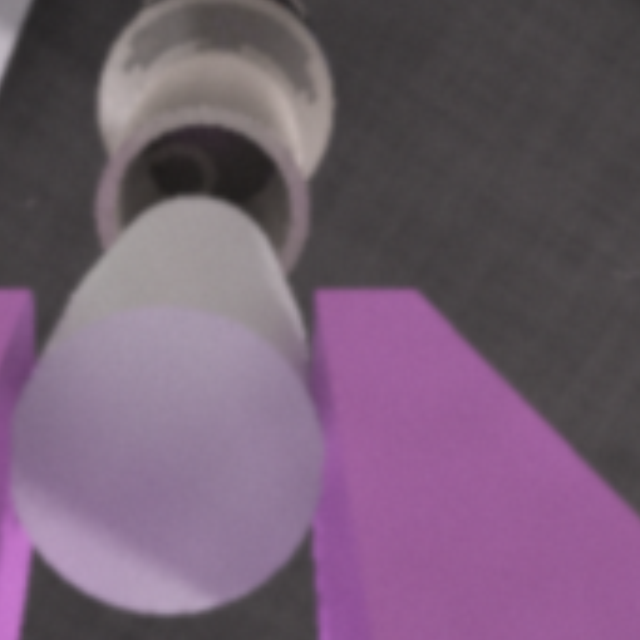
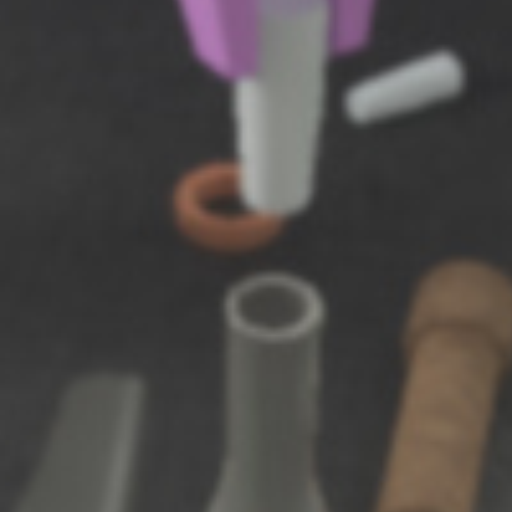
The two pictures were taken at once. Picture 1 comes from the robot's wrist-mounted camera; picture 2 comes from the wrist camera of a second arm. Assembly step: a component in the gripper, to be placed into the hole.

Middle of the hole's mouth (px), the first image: [202, 211]
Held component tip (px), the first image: [194, 278]
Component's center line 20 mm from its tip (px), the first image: [183, 345]
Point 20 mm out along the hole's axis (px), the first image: [196, 257]
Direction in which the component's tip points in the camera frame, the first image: [0.01, -0.14, 0.99]
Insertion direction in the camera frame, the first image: [0.01, -0.14, 0.99]
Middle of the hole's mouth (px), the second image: [273, 306]
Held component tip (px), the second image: [276, 194]
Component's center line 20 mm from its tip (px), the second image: [279, 107]
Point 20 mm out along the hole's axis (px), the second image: [275, 228]
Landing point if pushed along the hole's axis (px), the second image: [273, 306]
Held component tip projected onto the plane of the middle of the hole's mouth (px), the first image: [202, 210]
